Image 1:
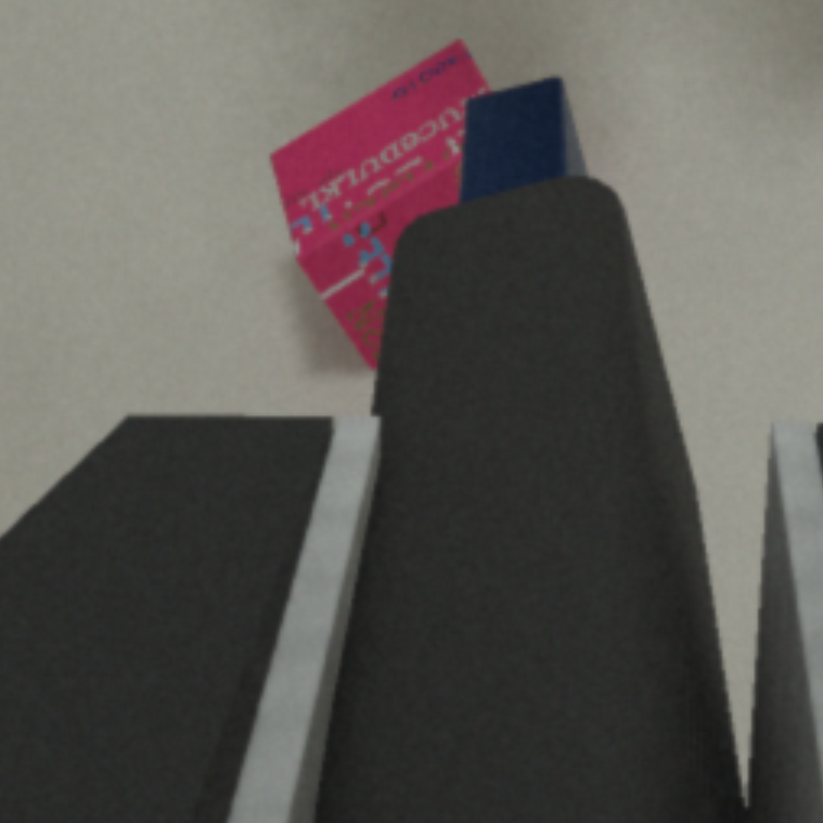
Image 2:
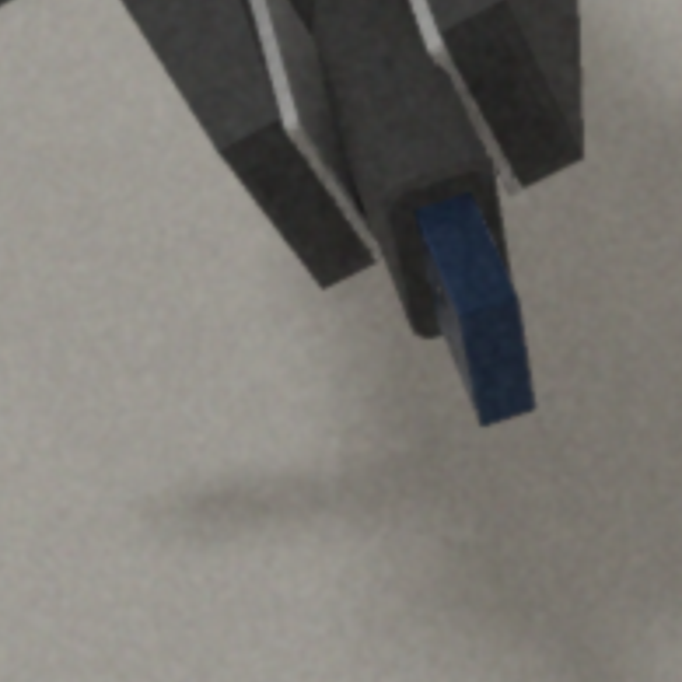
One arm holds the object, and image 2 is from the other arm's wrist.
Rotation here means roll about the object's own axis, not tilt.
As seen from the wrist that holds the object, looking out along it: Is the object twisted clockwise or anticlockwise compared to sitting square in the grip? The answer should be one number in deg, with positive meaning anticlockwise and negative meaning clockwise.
15
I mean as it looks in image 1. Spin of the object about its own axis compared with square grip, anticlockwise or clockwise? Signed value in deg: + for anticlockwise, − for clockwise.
15
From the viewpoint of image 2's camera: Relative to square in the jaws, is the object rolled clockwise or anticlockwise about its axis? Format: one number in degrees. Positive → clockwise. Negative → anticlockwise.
15
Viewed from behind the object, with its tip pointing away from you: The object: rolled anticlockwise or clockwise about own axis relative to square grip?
Anticlockwise
